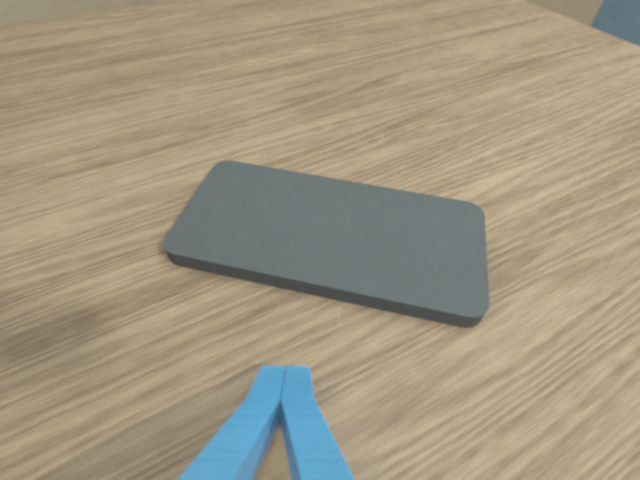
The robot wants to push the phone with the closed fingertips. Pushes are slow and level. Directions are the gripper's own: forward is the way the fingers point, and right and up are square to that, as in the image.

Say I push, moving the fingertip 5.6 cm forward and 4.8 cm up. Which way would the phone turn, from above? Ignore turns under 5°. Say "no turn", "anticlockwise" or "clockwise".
clockwise
